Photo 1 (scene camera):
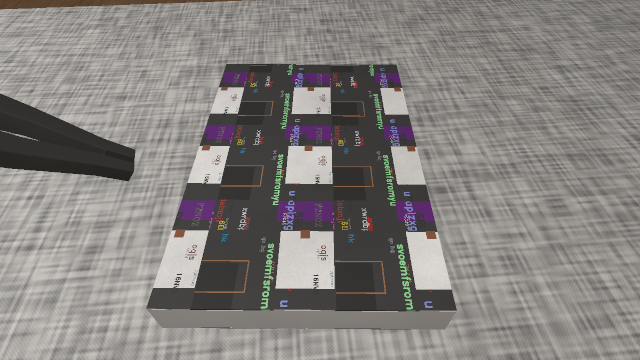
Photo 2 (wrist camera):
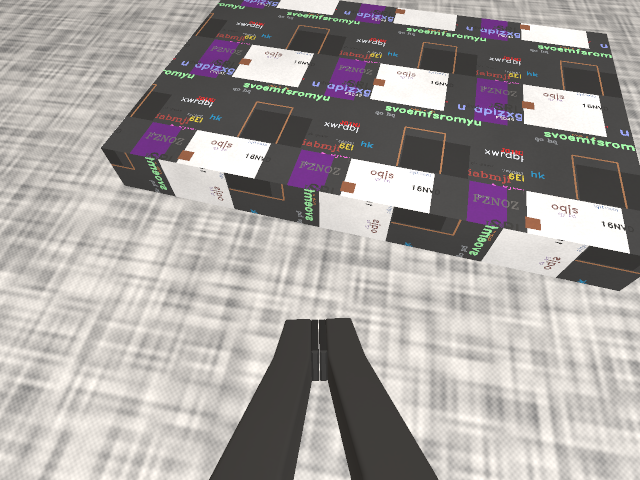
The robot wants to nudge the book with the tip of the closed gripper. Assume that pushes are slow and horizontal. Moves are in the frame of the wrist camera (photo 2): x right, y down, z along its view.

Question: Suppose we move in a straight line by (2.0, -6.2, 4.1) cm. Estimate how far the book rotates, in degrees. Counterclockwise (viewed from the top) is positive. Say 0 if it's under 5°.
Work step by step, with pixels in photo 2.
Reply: The push goes from (318, 332) to (366, 164).
In photo 2, it goes mostly up.
The center of mass is at (381, 104). Projected to the push's height, it's at (380, 108).
The push's line passes through the center of mass.
Pushing up, through the center of mass, slides it with almost no turn.
Answer: 0

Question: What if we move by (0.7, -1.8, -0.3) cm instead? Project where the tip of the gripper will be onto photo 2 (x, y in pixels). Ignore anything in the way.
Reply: (342, 277)

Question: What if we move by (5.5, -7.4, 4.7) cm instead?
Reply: (444, 138)
